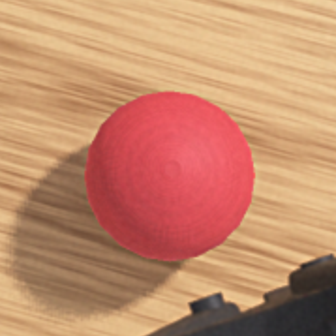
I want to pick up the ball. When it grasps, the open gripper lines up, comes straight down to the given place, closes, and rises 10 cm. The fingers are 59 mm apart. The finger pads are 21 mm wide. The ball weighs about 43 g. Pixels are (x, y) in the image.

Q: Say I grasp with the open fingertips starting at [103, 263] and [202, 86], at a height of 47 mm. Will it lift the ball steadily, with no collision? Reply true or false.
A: false
